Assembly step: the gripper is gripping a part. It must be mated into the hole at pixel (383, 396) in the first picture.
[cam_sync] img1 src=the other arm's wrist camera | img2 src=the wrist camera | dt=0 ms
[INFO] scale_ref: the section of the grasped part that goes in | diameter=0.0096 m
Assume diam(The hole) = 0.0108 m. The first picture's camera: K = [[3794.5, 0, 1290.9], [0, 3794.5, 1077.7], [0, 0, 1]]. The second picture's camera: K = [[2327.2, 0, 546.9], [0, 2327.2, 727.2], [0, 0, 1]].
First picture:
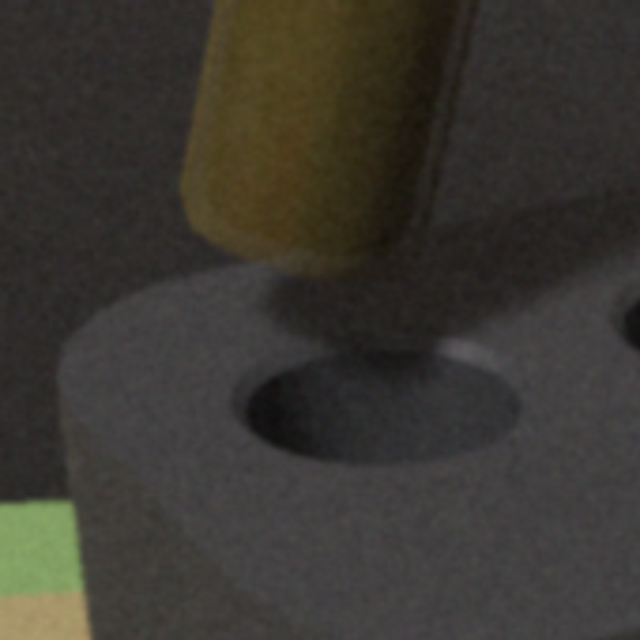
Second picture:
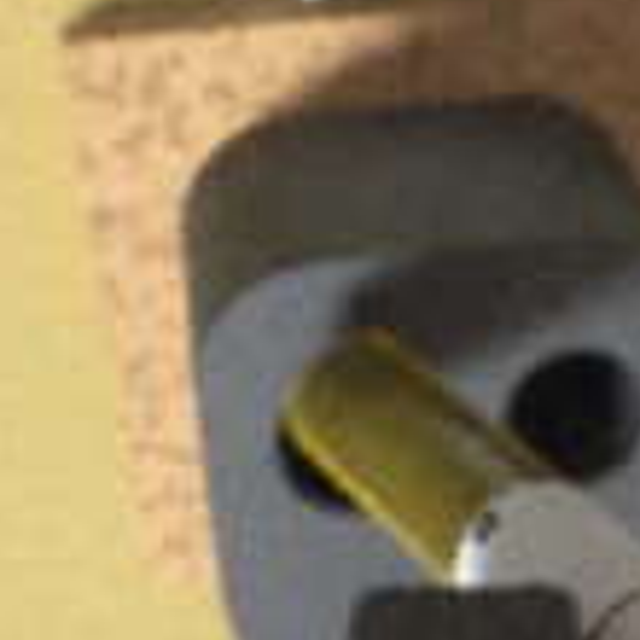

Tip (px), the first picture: [298, 241]
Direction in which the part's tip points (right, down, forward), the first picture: [-0.31, 0.86, 0.42]
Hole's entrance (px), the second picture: [354, 444]
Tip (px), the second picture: [344, 388]
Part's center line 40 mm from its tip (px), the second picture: [609, 627]
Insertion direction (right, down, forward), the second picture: [-0.16, -0.51, 0.85]
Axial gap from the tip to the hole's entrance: 4.2 mm
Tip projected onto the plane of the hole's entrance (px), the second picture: [339, 365]
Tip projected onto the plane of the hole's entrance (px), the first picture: [306, 338]
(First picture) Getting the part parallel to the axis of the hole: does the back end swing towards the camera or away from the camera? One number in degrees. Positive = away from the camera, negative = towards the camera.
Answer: -7
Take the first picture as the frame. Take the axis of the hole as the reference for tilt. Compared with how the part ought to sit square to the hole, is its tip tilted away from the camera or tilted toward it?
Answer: Toward it
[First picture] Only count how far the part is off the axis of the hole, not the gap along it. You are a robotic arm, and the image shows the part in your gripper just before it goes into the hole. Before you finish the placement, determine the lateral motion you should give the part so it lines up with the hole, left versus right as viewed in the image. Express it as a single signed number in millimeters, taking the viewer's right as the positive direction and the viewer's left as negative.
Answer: +2.8 mm
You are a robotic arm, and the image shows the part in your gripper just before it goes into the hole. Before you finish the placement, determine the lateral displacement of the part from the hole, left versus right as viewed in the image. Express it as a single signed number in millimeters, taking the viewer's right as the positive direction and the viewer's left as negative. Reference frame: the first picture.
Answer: -2.8 mm
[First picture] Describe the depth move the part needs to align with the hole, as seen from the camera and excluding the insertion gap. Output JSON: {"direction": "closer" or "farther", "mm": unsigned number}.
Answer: {"direction": "closer", "mm": 5.5}
